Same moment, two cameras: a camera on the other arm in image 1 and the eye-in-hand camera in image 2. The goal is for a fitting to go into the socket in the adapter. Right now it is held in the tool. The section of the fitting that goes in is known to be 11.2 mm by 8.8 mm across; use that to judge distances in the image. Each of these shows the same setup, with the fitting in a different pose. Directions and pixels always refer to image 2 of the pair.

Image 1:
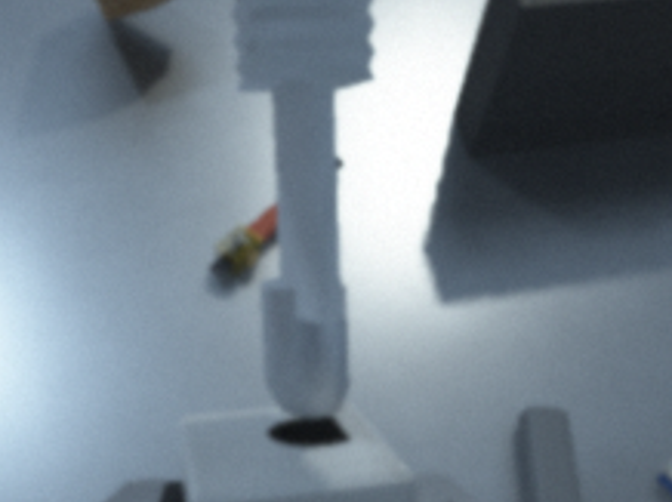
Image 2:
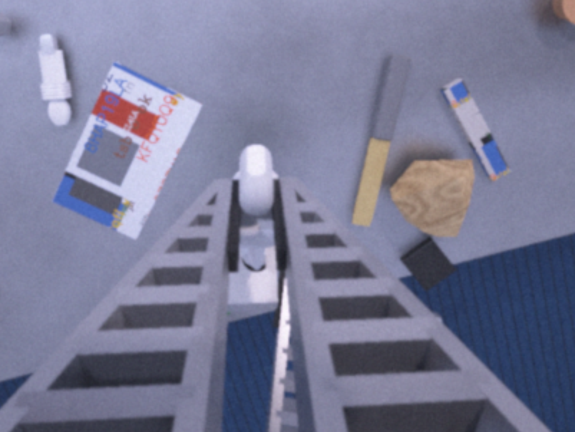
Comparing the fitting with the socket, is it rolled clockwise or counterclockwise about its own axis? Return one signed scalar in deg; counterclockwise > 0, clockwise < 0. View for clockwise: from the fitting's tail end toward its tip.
0
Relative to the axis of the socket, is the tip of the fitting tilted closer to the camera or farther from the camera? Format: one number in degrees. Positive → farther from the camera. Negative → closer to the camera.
0
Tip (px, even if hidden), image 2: (256, 253)

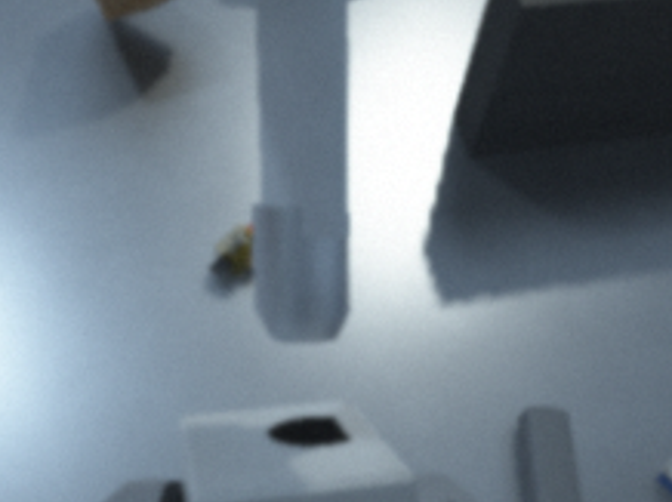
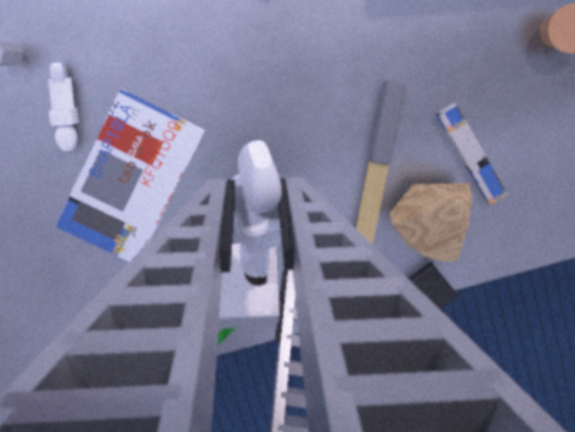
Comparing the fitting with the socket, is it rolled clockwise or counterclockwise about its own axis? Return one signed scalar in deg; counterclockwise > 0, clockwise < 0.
16
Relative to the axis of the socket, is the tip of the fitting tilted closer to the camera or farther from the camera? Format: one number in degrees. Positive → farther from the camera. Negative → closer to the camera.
0
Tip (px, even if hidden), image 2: (255, 263)

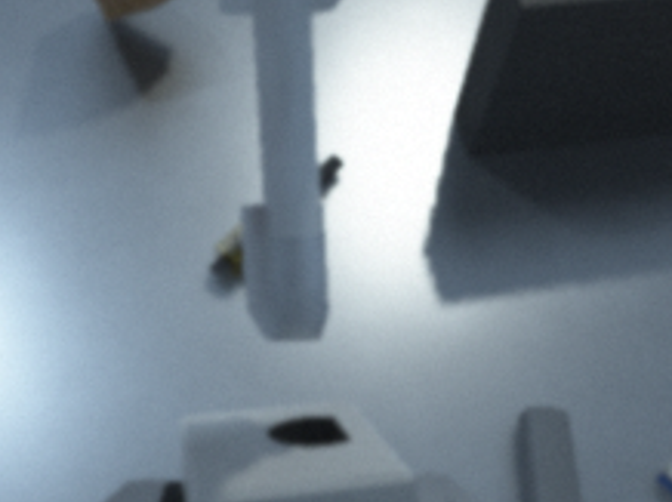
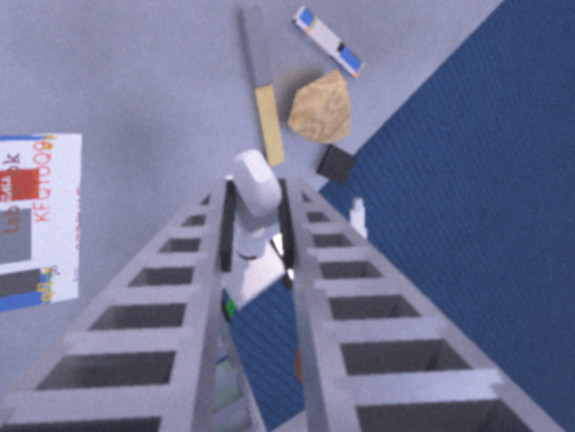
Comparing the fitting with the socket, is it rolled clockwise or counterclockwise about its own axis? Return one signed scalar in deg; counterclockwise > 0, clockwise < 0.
-6
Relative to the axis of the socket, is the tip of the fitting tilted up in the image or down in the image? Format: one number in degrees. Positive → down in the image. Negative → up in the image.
1
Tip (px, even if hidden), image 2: (248, 242)

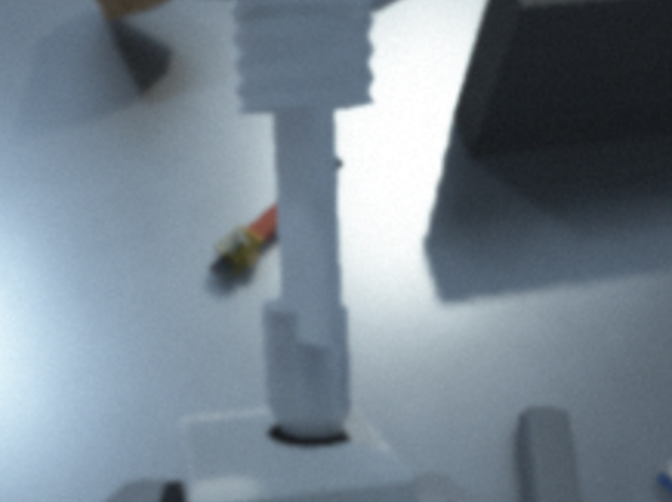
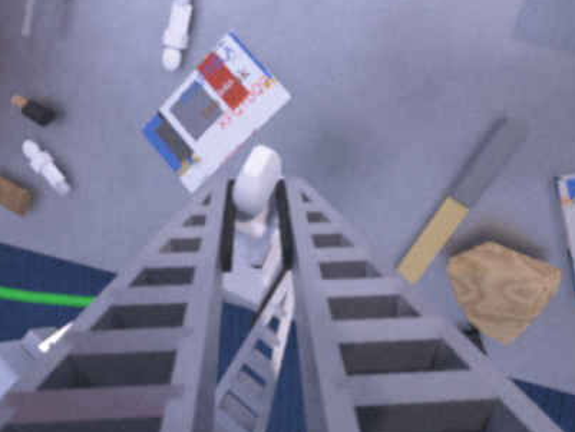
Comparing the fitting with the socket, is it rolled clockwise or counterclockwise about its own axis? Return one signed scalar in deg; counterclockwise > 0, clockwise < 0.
0
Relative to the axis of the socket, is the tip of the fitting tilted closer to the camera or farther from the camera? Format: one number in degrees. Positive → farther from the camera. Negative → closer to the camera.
0
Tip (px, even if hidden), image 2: (258, 252)

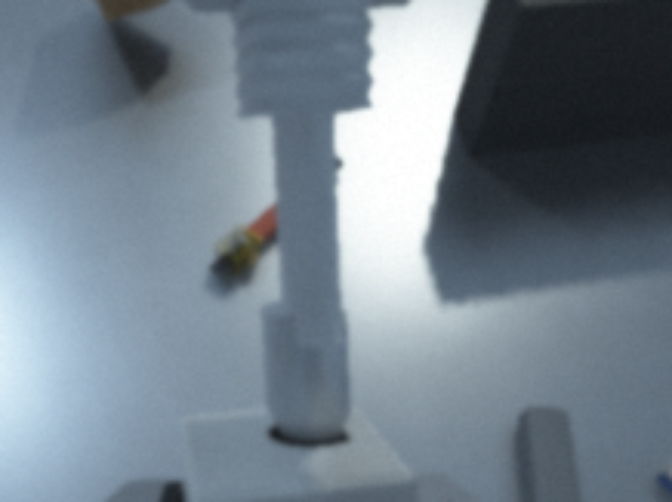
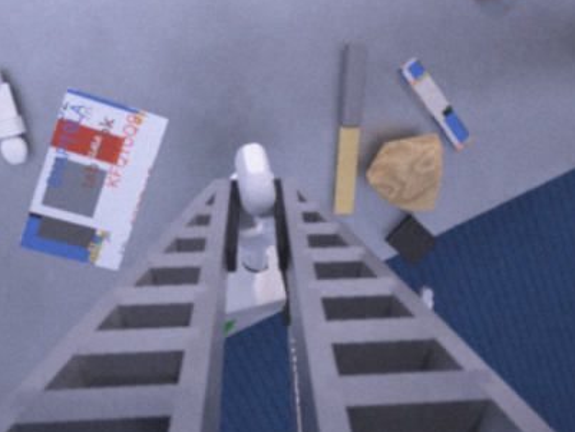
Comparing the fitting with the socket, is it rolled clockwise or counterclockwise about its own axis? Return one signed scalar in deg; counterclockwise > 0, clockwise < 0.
0
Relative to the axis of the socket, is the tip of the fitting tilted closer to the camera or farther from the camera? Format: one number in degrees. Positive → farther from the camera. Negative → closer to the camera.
0
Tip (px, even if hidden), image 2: (256, 256)
